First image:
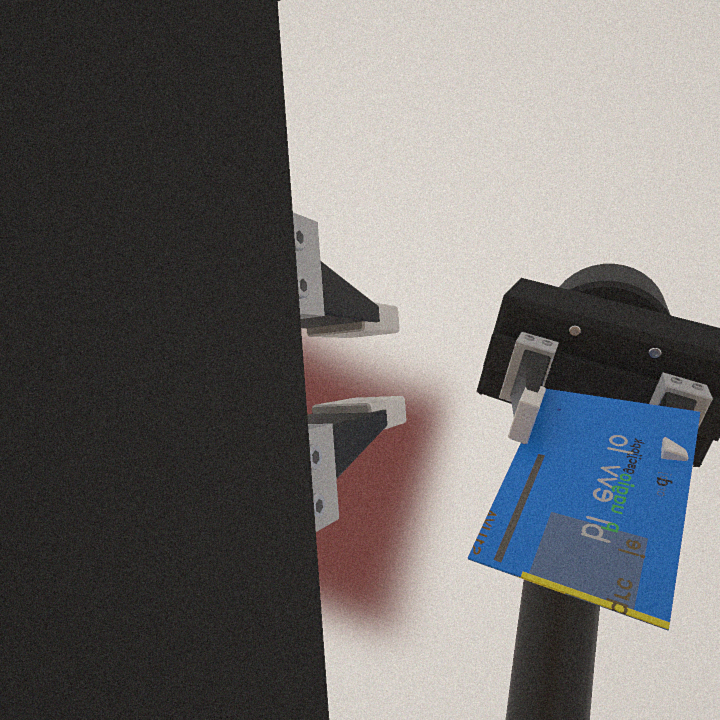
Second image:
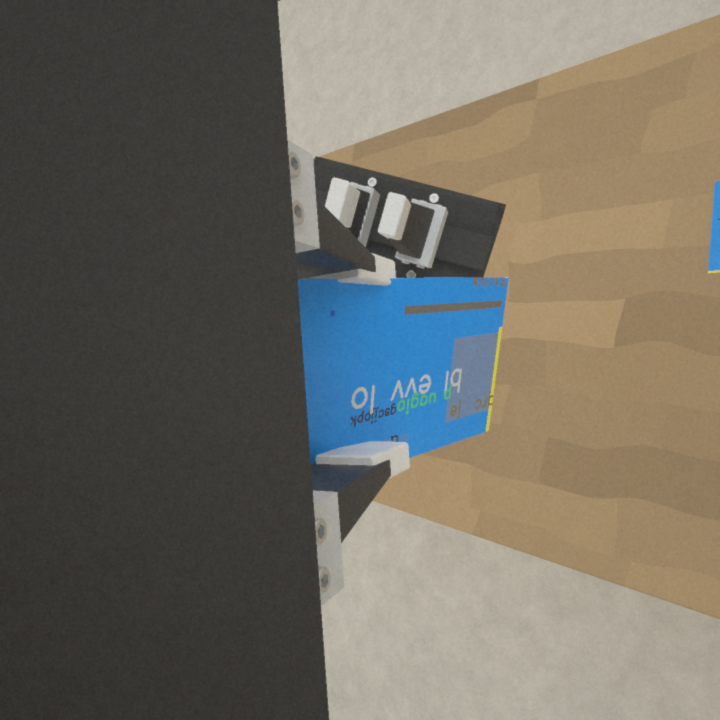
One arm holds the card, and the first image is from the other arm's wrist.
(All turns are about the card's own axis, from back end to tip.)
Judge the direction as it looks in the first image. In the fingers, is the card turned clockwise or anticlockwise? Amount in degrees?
Anticlockwise, 16 deg
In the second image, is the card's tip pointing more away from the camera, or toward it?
Away
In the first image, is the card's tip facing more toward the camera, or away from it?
Toward
